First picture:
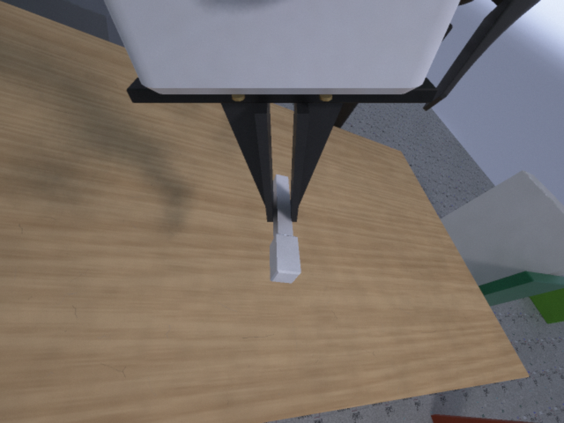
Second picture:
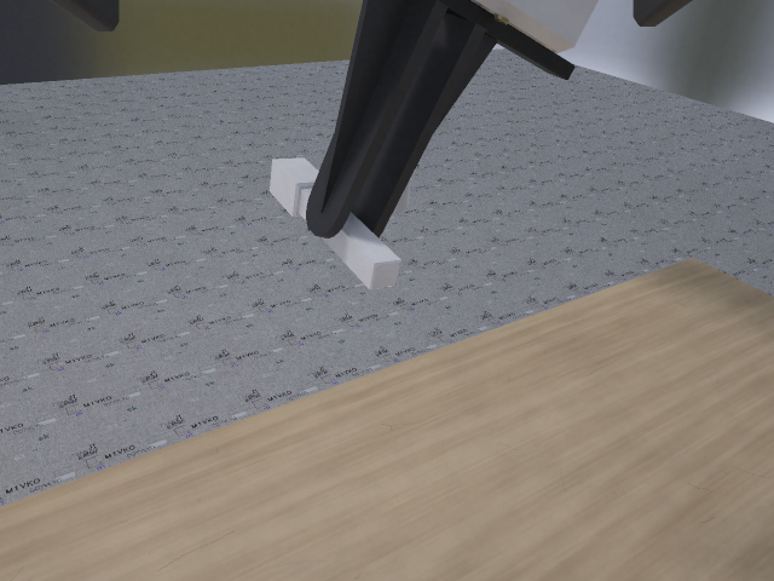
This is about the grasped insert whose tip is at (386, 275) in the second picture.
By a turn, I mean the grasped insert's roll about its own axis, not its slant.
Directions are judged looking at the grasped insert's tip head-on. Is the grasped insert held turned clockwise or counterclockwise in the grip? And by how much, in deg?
18.7° counterclockwise

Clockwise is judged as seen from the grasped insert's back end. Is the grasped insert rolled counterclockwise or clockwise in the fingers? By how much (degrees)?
18.7° clockwise

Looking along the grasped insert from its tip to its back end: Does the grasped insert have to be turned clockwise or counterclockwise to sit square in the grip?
Clockwise

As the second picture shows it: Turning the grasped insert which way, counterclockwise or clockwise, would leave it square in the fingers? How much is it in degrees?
18.7° clockwise

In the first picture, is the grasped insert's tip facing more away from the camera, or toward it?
Away
